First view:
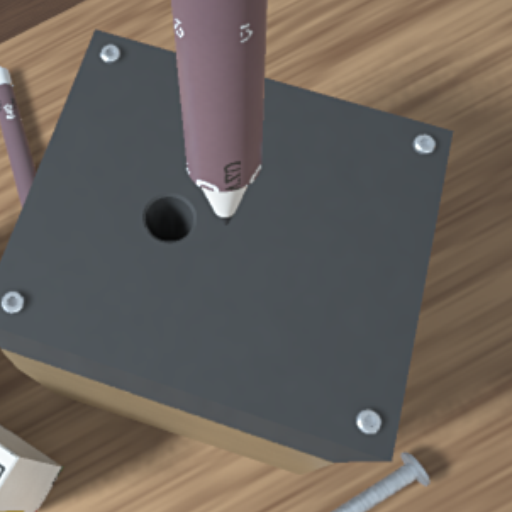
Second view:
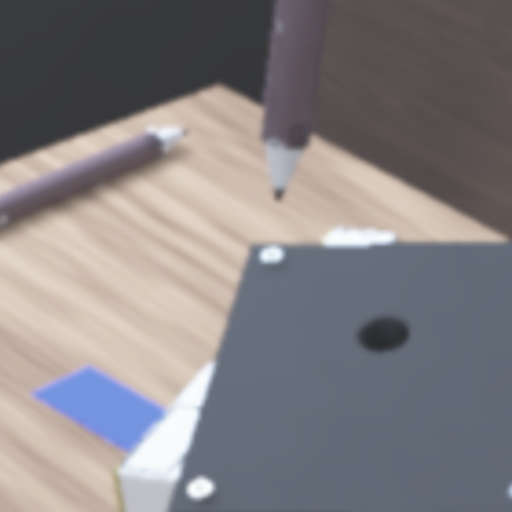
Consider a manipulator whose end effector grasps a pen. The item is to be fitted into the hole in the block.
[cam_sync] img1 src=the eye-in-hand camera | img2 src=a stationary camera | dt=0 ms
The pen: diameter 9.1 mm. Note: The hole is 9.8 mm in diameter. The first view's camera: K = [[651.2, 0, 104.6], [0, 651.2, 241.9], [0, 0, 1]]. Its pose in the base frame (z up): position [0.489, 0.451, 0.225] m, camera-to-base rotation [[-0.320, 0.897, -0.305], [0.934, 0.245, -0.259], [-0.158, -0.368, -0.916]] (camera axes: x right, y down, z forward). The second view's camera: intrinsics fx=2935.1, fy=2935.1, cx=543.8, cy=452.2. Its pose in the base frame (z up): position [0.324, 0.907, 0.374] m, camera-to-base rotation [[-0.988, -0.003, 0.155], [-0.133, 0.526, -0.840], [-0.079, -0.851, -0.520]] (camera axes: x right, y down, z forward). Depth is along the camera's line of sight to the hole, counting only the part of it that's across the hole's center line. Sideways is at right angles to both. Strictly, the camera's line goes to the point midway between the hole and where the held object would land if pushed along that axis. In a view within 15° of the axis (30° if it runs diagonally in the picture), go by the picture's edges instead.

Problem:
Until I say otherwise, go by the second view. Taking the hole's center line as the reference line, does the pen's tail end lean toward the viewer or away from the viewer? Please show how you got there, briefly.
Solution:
If it were straight, the pen would be seen about 55° from end-on
It's seen about 66° from end-on
Its tail end leans 66 - 55 = 11° away from the viewer, so its leading end points toward the viewer
Final answer: Away

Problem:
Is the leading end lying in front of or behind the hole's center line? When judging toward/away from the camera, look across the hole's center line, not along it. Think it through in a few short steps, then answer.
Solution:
The second view: leading end at (277, 201), hole at (384, 333)
The first view: leading end at (225, 222), hole at (169, 218)
Let g be the gap along the axis, d the offset away from the second view's camera, and s the offset to the right in the second view
s ≈ -15.0 mm
In the second view it looks 27.0 mm out along the axis: 0.79 g + 0.62 d + 0.01 s = 27.0
In the first view it looks 7.7 mm across the axis (right is positive): -0.97 d - 0.23 s = 7.7
Solving: g = 37.8 mm, d = -4.4 mm
Final answer: In front

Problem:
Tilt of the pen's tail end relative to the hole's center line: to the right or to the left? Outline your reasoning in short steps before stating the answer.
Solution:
Leading end at (277, 201)
30 mm back along its center line: (297, 46)
If it were straight, that would be at (250, 62)
The difference has a component of 49.2 px to the right
At about 5.71 px/mm, that's 49.2 / 5.71 = 8.6 mm
Its tail end leans asin(8.6 / 30) = 17° that way, so its leading end points to the left
Final answer: Right
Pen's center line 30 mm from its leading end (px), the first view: (220, 45)
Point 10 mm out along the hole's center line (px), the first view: (174, 198)
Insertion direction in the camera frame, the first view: [0.00, 0.32, 0.95]
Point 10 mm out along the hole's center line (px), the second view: (377, 292)
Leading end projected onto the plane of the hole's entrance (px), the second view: (309, 362)
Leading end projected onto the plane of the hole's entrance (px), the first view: (191, 291)

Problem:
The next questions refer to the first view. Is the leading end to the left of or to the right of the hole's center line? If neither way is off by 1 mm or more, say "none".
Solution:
Right

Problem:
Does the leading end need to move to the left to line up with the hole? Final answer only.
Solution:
Yes
